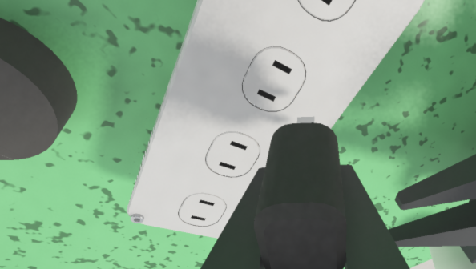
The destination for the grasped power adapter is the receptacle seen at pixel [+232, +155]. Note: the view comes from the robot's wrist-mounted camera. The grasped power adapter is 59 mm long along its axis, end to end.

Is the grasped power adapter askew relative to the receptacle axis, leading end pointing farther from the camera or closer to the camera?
Farther
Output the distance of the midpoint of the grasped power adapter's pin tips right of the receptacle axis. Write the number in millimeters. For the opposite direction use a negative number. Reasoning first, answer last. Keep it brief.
Leading end at (307, 133), receptacle at (232, 155)
Gap along the axis ≈ 13.0 mm
Pushed straight in, it lands at (302, 114)
Its miss has a component of 73.5 px right
Scale that way ≈ 2.36 px/mm
Offset = 73.5 / 2.36 = 31.1 mm
=> 31.1
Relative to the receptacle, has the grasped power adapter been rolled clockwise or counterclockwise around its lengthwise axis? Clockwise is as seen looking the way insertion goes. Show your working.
Across its leading end, its midline runs from (299, 133) to (315, 132)
Matched to the receptacle, that would run from (300, 129) to (314, 136)
So it's rolled about 35° counterclockwise
=> Counterclockwise
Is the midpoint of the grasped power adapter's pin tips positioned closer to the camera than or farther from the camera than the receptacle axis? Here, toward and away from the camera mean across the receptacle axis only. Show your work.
Leading end at (307, 133), receptacle at (232, 155)
Gap along the axis ≈ 13.0 mm
Pushed straight in, it lands at (302, 114)
Its miss has a component of 35.1 px closer to the camera
Scale that way ≈ 1.92 px/mm
Offset = 35.1 / 1.92 = 18.3 mm
=> Closer
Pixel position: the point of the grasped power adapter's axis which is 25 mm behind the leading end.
(305, 171)
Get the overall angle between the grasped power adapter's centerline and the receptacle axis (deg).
12
